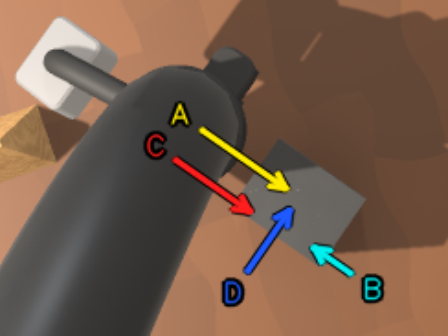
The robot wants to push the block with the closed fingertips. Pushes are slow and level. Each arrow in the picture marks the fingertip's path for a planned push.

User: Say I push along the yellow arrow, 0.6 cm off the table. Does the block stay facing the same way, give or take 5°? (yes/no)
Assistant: yes
